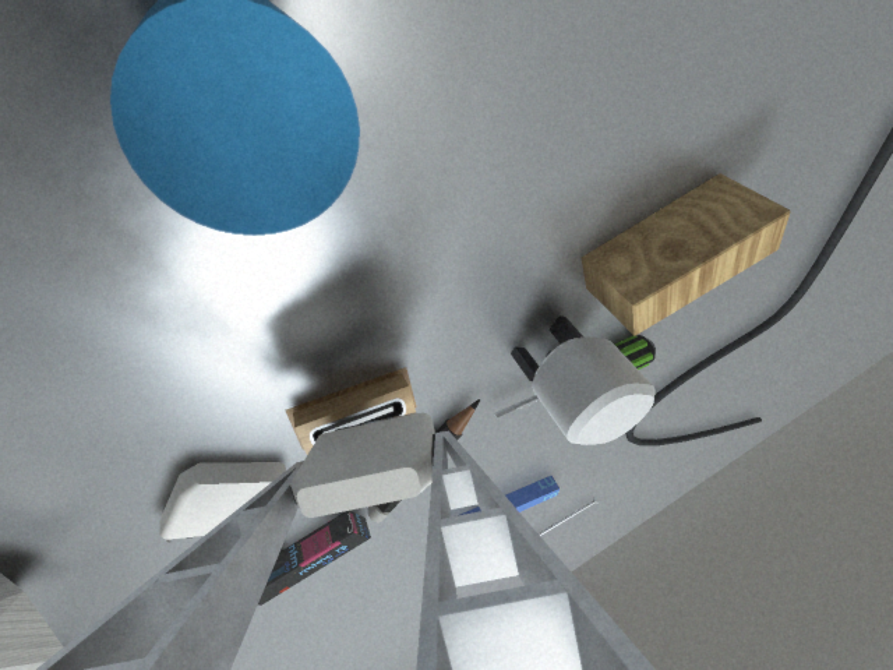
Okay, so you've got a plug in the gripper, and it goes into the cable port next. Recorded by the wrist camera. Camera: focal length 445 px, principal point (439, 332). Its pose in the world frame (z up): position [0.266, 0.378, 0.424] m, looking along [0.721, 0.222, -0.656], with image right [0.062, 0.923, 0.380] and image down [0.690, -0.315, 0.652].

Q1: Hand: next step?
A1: Tilt the plug's back end 16° right and 18° farther from the camera, pivoting on its leading end. Move the plug 0.0058 m left. Then guide it straight in.
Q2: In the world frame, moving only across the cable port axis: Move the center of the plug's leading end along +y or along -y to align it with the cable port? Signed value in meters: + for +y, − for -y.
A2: -0.0058
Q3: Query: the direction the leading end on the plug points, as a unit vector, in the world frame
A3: [0.56, 0.28, -0.78]
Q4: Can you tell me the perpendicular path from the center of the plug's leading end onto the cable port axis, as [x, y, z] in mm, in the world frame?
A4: [-0.3, -5.8, -0.1]
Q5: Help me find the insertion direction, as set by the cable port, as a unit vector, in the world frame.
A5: [0.30, 0.00, -0.95]
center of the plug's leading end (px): (378, 428)
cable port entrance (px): (359, 422)
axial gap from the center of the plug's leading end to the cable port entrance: 0.0067 m
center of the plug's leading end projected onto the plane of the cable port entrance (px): (374, 417)
